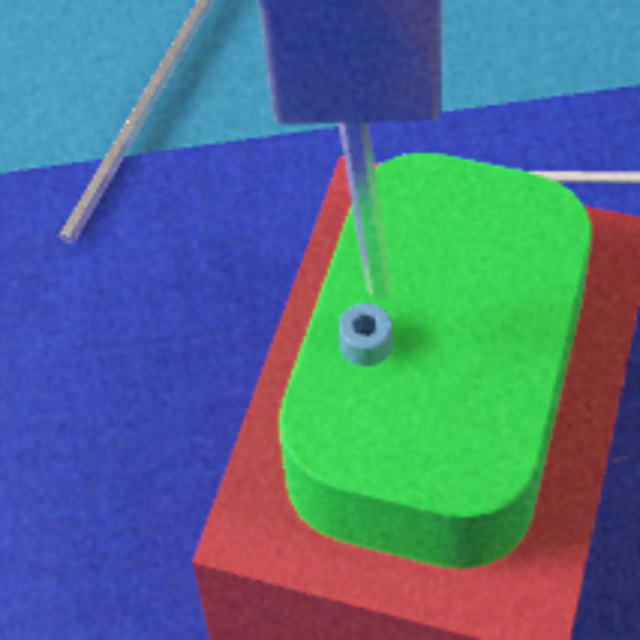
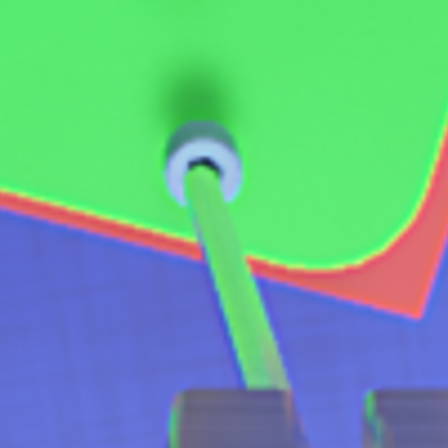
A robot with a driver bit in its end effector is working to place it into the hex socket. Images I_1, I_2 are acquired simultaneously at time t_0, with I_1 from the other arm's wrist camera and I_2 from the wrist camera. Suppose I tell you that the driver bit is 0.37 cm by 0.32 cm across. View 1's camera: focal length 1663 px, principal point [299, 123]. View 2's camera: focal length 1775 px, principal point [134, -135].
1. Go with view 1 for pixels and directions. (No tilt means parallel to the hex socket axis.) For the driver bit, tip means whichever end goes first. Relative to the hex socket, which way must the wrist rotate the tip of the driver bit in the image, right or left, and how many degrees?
Left, 4 degrees

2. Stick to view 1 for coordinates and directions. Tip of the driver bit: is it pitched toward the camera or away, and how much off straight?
Away, 5°

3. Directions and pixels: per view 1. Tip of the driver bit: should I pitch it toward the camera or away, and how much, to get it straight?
Toward, 5°

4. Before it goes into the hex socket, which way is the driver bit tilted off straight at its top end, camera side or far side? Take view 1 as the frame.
Camera side

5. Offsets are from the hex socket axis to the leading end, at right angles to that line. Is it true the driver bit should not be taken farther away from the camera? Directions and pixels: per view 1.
Yes

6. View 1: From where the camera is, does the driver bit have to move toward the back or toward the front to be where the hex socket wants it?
front

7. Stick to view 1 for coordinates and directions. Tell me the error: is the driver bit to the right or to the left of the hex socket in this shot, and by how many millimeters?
To the right, 2.2 millimeters
